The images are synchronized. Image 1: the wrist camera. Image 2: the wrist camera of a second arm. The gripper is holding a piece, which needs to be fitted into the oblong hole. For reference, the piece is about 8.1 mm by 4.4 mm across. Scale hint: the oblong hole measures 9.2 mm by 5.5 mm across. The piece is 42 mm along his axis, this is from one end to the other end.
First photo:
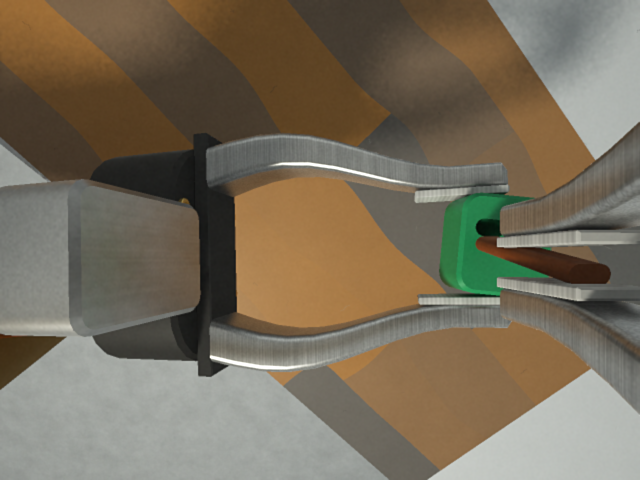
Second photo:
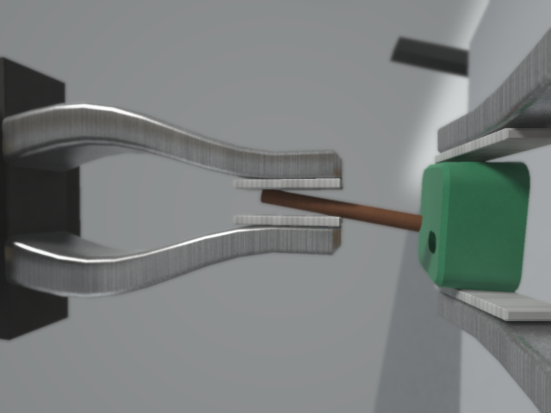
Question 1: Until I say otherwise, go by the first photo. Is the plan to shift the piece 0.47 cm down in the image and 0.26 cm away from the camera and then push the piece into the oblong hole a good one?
Not yet. That move goes the wrong way. Tilt the piece's rear end 9° up in the image, pivoting on its tip. Twist it 5° clockwise, as seen from its rear end. Shift the piece 0.47 cm up in the image and 0.26 cm away from the camera. Then push it straight in.
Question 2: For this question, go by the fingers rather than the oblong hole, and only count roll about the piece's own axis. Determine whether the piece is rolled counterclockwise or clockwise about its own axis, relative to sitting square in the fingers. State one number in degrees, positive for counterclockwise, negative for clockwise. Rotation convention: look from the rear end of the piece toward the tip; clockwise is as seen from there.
0
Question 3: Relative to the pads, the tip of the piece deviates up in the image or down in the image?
Up
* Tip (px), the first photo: (488, 243)
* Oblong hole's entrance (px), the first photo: (490, 227)
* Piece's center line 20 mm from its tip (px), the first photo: (525, 255)
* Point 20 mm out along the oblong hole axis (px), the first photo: (526, 223)
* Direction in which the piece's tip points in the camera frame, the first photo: [-0.01, -0.16, 0.99]
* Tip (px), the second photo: (418, 223)
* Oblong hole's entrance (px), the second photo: (432, 242)
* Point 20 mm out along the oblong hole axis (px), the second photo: (354, 238)
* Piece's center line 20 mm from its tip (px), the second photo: (341, 209)
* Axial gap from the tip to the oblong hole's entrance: 0.38 cm
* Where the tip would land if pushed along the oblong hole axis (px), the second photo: (434, 223)
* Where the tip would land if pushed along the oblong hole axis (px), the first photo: (483, 243)
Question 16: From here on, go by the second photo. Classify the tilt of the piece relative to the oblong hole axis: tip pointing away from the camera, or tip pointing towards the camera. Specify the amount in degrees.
1° away
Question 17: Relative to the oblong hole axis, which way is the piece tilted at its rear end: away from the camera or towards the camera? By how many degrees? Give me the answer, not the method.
1° towards
